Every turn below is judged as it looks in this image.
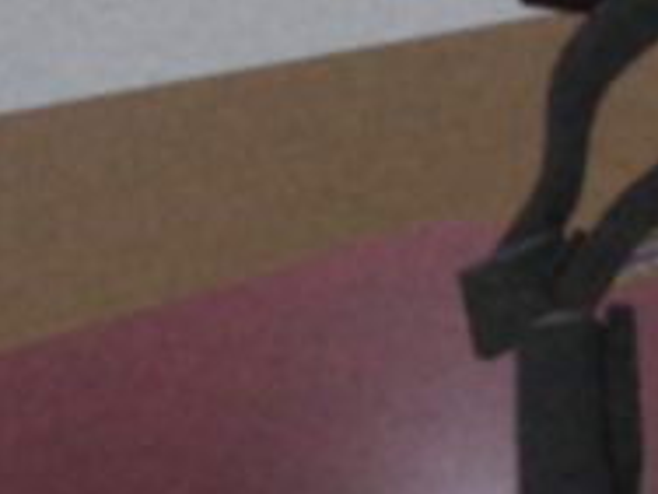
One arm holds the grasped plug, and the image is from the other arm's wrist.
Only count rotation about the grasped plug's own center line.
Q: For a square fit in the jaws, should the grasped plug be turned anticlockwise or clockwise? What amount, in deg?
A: 8 deg clockwise
